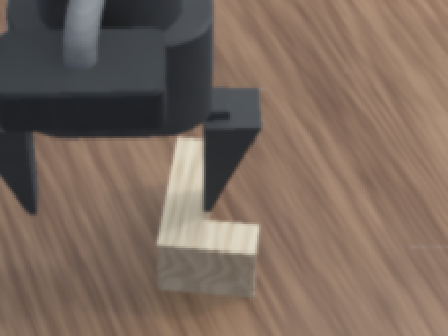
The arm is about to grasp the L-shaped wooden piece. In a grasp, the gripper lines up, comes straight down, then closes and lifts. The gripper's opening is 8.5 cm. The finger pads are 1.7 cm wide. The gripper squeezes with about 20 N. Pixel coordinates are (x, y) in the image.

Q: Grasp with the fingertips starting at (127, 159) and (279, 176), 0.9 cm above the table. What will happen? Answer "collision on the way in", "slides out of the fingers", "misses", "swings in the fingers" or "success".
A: success
